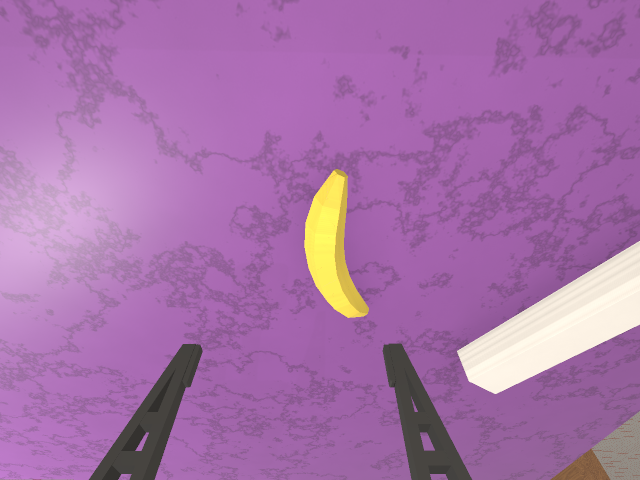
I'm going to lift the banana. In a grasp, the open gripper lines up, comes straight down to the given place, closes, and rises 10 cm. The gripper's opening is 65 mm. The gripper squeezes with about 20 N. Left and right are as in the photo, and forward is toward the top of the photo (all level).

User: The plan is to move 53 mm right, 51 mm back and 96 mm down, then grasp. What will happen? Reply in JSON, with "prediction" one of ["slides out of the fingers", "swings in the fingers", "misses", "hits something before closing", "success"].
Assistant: {"prediction": "hits something before closing"}
